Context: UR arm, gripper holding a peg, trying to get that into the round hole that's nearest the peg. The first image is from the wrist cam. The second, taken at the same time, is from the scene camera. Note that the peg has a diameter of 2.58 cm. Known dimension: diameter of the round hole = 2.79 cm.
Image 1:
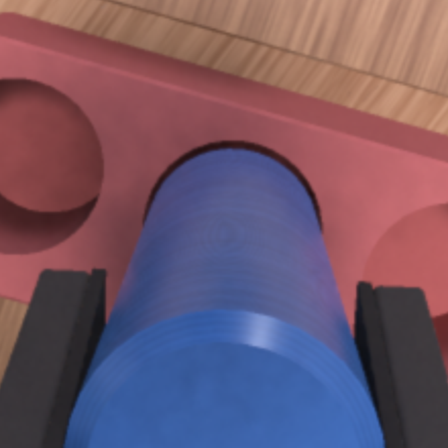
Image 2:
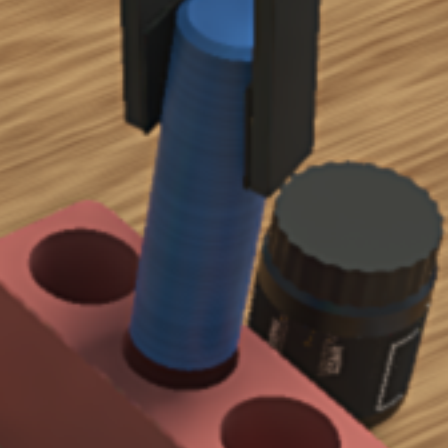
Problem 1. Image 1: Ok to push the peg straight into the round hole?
Yes. It's lined up and straight, so slide it straight in.
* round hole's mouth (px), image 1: (232, 229)
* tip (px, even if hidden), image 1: (232, 230)
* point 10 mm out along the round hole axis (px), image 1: (231, 243)
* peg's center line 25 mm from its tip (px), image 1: (230, 269)
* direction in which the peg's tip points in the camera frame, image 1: [0.05, -0.09, 1.00]
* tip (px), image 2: (183, 337)
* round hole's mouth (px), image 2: (180, 349)
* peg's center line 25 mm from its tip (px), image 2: (197, 258)
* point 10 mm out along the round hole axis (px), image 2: (185, 318)
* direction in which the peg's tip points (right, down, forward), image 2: [-0.03, 0.68, 0.73]
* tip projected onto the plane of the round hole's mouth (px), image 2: (181, 348)
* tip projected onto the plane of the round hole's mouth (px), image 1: (232, 226)
